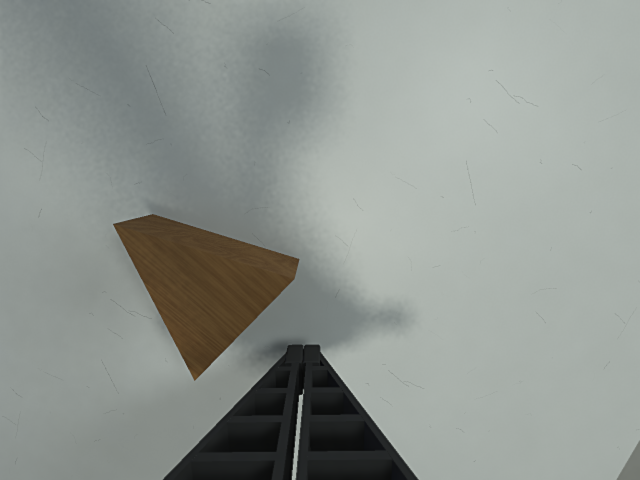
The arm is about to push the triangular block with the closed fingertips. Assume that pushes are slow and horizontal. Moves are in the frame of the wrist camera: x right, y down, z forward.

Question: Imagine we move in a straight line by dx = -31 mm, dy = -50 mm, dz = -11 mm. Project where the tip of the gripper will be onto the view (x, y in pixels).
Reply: (239, 264)

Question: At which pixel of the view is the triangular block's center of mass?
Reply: (213, 284)

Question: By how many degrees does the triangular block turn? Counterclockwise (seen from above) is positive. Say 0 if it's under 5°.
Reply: 34
